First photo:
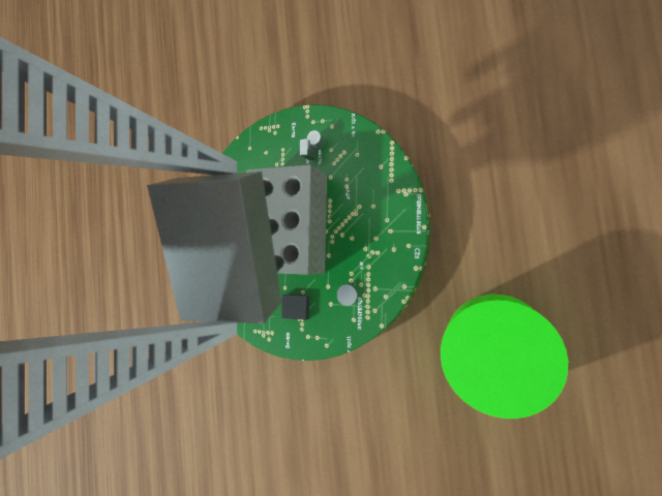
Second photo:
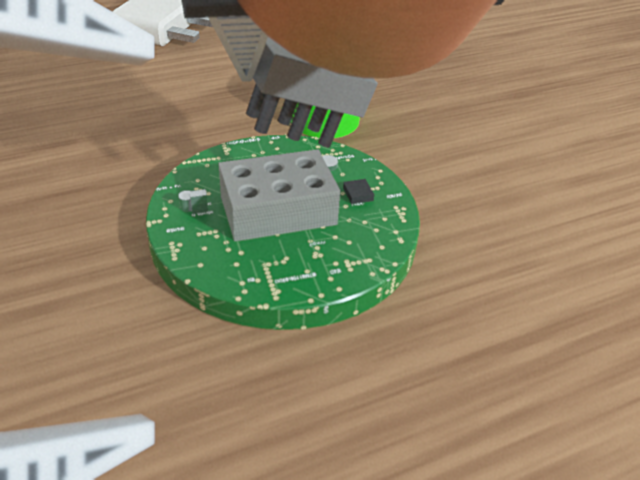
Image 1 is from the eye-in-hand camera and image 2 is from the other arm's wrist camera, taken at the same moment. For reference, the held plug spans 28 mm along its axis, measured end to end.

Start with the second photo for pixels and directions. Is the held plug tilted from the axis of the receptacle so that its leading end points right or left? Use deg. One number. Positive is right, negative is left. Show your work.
Leading end at (288, 130)
20 mm back along its center line: (308, 76)
If it were straight, that would be at (288, 77)
The difference has a component of 19.5 px right
At about 3.03 px/mm, that's 19.5 / 3.03 = 6.4 mm
Its back end leans asin(6.4 / 20) = 19° that way, so its leading end points left
=> -19
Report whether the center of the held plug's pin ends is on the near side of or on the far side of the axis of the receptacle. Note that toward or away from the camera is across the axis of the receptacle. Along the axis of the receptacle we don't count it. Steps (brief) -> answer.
The second photo: leading end at (288, 130), receptacle at (278, 176)
The first photo: leading end at (254, 226), receptacle at (275, 220)
Let g be the gap along the axis, d the offset away from the second photo's camera, and s the offset to the right in the second photo
s ≈ 3.4 mm
In the second photo it looks 16.0 mm out along the axis: 0.81 g + 0.59 d - 0.01 s = 16.0
In the first photo it looks 6.1 mm out along the axis: 0.5 g - 0.86 d + 0.04 s = 6.1
Solving: g = 17.5 mm, d = 3.2 mm
=> Far side
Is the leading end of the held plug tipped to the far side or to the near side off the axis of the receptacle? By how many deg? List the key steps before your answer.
If it were straight, the held plug would be seen about 58° from end-on
It's seen about 70° from end-on
Its back end leans 70 - 58 = 12° to the far side, so its leading end points to the near side
=> Near side, 12°
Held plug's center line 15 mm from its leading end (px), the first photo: (231, 241)
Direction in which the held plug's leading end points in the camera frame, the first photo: [0.25, -0.32, 0.91]
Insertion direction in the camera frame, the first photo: [0.36, 0.04, 0.93]
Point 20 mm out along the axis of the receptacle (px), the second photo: (278, 128)
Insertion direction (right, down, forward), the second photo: [-0.04, 0.75, 0.66]
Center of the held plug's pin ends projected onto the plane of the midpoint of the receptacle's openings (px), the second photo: (287, 171)
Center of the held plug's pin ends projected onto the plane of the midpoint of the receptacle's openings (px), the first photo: (281, 231)
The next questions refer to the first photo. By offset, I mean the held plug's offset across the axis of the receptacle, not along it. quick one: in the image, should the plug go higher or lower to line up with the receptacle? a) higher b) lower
a
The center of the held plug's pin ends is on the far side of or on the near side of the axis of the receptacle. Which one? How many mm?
Near side, 3.0 mm
